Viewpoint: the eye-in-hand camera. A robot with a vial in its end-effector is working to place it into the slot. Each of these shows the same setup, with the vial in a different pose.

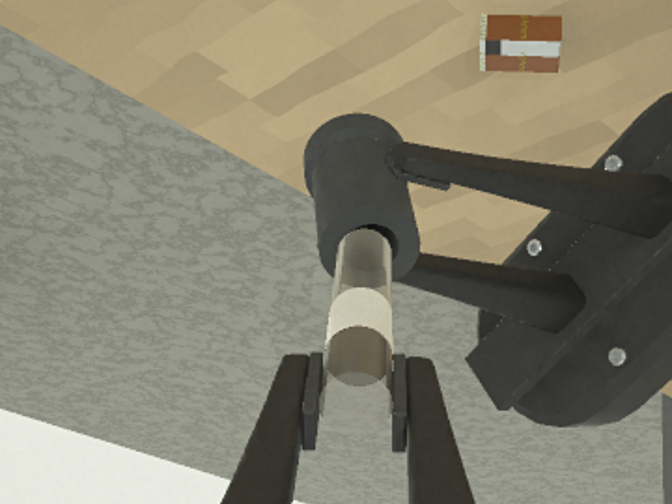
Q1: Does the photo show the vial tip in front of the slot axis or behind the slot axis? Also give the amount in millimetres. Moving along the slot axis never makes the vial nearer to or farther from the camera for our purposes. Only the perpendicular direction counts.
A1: in front, 3 mm
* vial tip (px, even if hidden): (364, 251)
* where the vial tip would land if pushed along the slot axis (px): (361, 235)
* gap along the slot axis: 5 mm

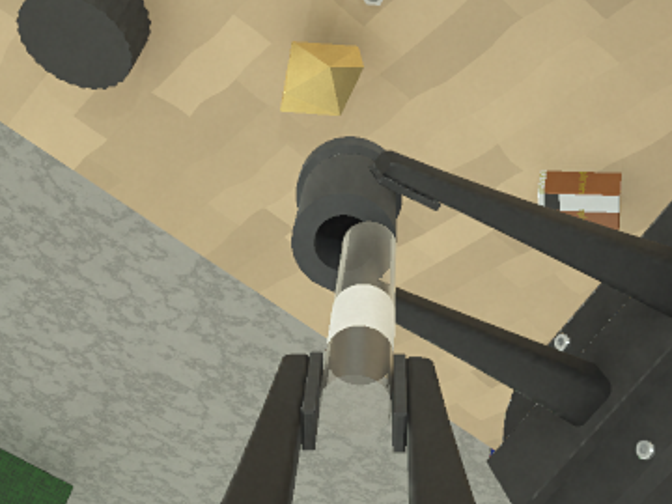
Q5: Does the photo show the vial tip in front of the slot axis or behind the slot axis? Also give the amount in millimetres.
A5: in front, 1 mm
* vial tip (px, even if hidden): (369, 244)
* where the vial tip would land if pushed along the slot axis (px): (369, 242)
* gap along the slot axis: 1 mm

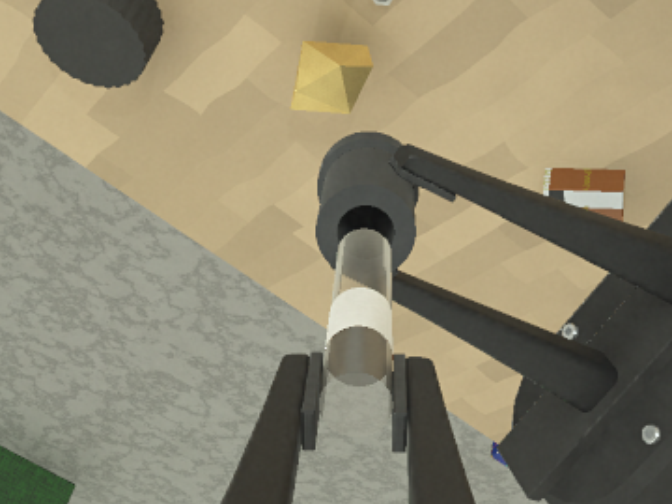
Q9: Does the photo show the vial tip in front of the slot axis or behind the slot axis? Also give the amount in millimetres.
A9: 0 mm
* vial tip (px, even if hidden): (364, 251)
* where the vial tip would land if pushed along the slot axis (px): (365, 232)
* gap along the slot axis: 10 mm

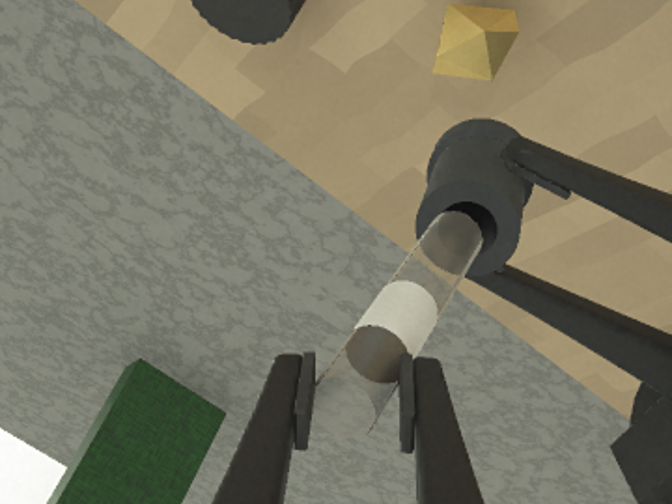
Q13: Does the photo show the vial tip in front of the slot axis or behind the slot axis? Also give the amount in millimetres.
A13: in front, 1 mm
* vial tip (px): (457, 234)
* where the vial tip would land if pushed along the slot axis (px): (460, 221)
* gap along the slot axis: 6 mm

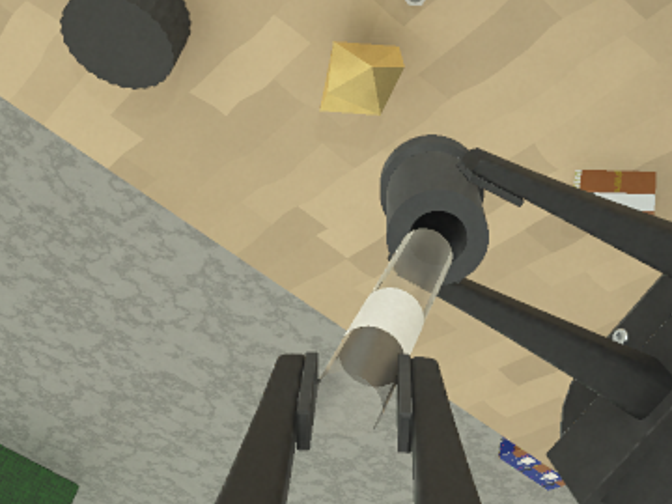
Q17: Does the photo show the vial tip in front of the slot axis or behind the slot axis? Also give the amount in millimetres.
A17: 0 mm
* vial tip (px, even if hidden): (426, 252)
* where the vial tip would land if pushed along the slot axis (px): (425, 237)
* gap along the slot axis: 7 mm

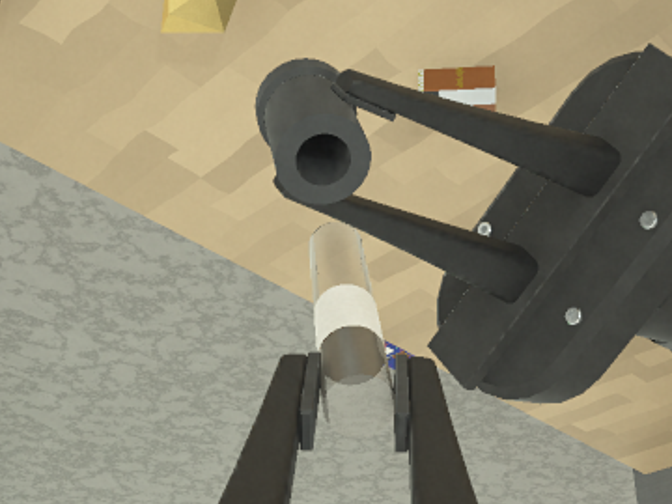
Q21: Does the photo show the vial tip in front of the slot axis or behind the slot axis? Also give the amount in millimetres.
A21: behind, 7 mm
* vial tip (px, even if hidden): (335, 244)
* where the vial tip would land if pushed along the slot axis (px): (319, 194)
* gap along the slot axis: 23 mm

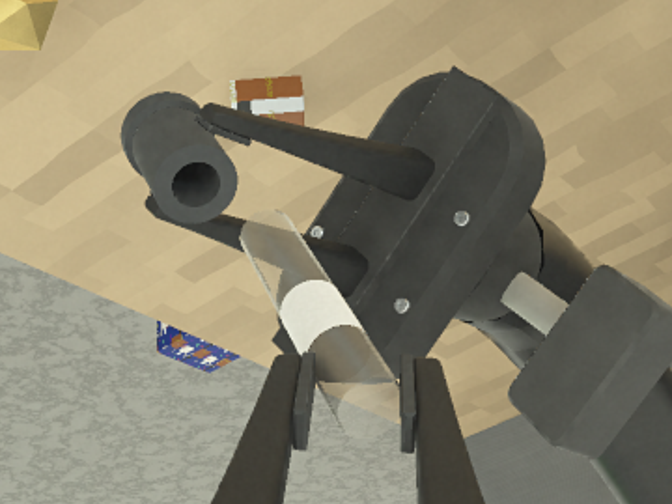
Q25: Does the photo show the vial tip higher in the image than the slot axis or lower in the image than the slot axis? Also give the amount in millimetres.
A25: higher, 13 mm
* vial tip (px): (265, 232)
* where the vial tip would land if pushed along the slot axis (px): (196, 131)
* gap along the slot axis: 52 mm
